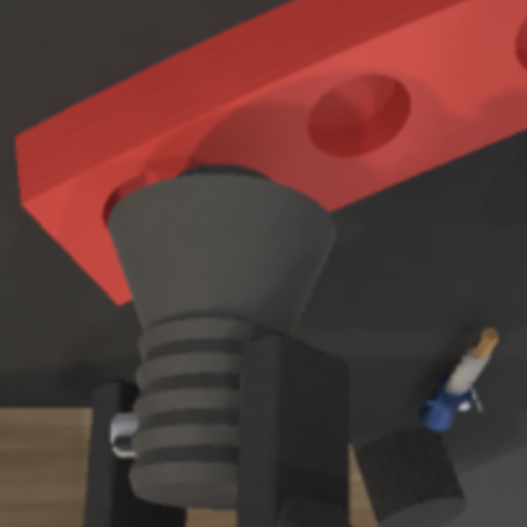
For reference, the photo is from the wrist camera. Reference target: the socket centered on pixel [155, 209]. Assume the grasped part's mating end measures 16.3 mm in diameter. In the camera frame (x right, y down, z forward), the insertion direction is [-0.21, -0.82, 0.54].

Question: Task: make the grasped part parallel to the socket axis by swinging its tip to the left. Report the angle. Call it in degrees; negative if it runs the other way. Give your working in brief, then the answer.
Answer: Tip at (223, 192)
30 mm back along its center line: (215, 397)
If it were straight, that would be at (278, 369)
The difference has a component of 68.7 px to the left
At about 8.08 px/mm, that's 68.7 / 8.08 = 8.5 mm
Its rear end leans asin(8.5 / 30) = 16° that way, so its tip points to the right
Final answer: 16
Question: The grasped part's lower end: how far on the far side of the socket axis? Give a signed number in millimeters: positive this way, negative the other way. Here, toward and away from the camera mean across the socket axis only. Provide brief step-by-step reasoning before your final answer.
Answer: Tip at (223, 192), socket at (155, 209)
Gap along the axis ≈ 8.5 mm
Pushed straight in, it lands at (210, 152)
Its miss has a component of 39.9 px nearer to the camera
Scale that way ≈ 4.58 px/mm
Offset = 39.9 / 4.58 = 8.7 mm
Final answer: -8.7
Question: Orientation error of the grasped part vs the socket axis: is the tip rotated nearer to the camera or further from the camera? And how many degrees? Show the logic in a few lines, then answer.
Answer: If it were straight, the grasped part would be seen about 48° from end-on
It's seen about 59° from end-on
Its rear end leans 59 - 48 = 11° further from the camera, so its tip points nearer to the camera
Final answer: 11° nearer
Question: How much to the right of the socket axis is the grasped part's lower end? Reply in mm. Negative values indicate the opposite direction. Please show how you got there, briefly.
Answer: Tip at (223, 192), socket at (155, 209)
Gap along the axis ≈ 8.5 mm
Pushed straight in, it lands at (210, 152)
Its miss has a component of 68.2 px to the right
Scale that way ≈ 6.63 px/mm
Offset = 68.2 / 6.63 = 10.3 mm
Final answer: 10.3
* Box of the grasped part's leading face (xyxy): [168, 163, 277, 219]
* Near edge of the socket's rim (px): (143, 173)
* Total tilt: 20°
